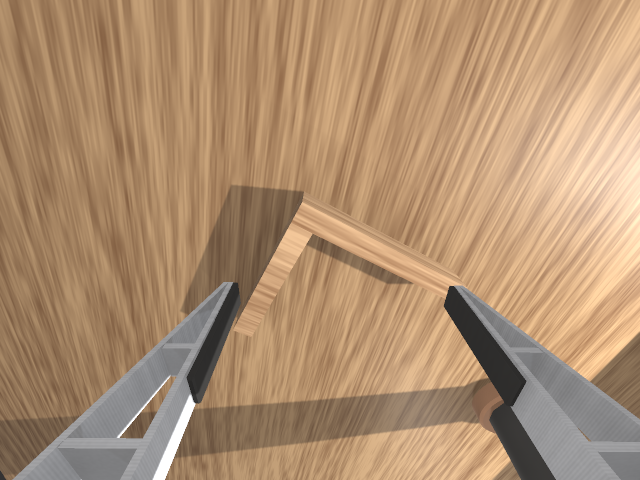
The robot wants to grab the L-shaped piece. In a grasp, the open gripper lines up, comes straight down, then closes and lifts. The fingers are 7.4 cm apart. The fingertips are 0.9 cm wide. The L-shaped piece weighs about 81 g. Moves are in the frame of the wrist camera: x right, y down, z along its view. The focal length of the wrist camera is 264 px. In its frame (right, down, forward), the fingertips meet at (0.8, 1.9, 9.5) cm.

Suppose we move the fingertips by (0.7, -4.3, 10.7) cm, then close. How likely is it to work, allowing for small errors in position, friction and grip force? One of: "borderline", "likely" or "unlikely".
unlikely

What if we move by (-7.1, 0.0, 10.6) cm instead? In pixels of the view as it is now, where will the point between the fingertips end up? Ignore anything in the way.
(237, 265)

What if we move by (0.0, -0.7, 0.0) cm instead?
(343, 274)
